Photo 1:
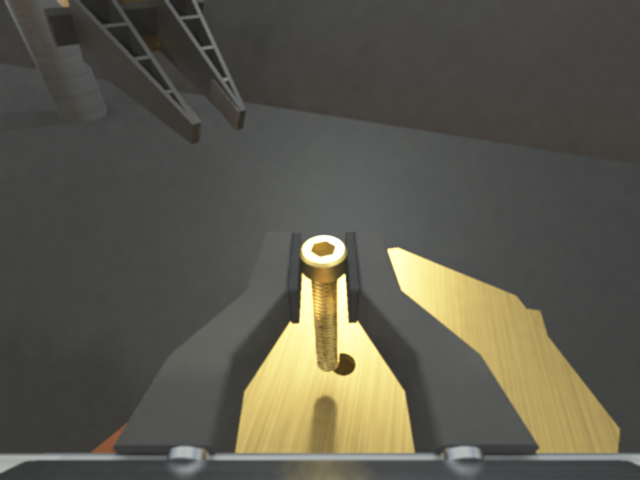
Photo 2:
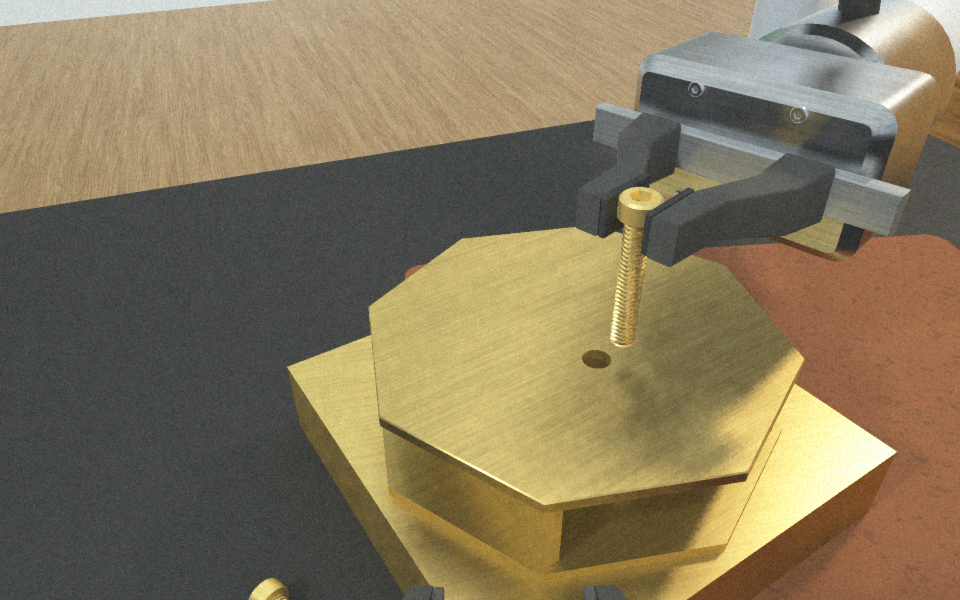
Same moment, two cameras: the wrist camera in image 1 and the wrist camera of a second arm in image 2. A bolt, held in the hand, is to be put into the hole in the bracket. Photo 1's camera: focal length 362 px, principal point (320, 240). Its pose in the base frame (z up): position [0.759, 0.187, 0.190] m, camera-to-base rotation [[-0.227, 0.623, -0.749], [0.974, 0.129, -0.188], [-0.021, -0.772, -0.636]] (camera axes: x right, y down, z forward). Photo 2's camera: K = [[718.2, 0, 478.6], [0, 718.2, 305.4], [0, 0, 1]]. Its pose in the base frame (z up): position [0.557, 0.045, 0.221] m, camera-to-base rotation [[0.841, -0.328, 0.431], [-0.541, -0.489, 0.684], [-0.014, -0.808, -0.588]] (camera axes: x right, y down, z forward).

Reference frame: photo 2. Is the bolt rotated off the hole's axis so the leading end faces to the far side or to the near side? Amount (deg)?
1 deg to the far side
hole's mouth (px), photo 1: (343, 364)
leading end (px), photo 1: (327, 362)
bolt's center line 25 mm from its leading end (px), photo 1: (325, 315)
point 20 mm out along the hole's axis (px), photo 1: (344, 331)
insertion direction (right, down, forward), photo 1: [0.02, 0.77, 0.64]
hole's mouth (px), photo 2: (596, 359)
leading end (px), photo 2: (622, 340)
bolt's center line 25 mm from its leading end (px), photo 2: (630, 275)
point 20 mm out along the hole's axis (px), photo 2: (601, 309)
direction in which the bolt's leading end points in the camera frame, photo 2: [0.01, 0.80, 0.61]
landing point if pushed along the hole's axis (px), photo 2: (619, 360)
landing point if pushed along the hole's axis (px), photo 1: (327, 375)
